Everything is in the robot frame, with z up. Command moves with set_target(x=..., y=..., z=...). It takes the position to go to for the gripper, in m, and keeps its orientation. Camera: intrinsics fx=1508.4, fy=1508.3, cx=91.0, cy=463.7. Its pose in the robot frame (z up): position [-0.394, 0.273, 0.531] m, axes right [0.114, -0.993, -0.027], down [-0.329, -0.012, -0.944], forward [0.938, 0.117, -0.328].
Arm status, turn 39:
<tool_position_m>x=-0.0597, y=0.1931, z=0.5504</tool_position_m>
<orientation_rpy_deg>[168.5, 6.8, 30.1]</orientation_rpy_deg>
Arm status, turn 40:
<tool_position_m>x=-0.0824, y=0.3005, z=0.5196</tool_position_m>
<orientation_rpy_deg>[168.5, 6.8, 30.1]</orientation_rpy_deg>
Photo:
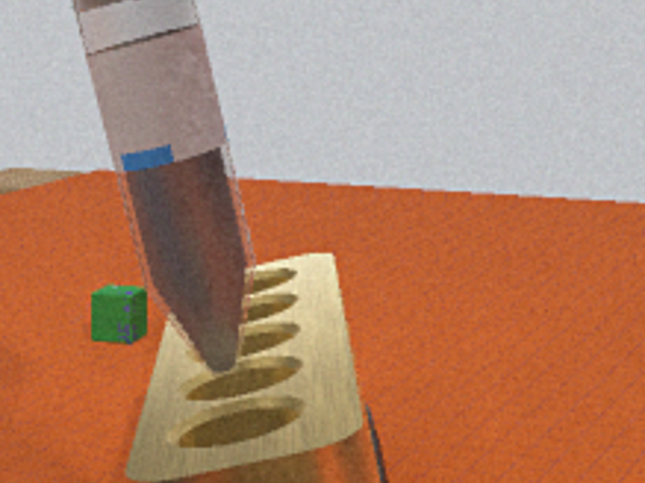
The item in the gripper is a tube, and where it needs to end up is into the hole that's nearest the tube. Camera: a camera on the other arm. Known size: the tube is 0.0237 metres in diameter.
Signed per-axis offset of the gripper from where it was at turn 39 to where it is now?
x=-0.0227, y=0.1074, z=-0.0308
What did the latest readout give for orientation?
[168.5, 6.8, 30.1]
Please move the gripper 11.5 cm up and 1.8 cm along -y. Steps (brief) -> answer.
Now at x=-0.0824, y=0.3005, z=0.5196
Move by x=0.0000, y=-0.0180, z=0.1150
x: -0.0824 + 0.0000 = -0.0824
y: 0.3005 - 0.0180 = 0.2825
z: 0.5196 + 0.1150 = 0.6346
So: set_target(x=-0.0824, y=0.2825, z=0.6346)
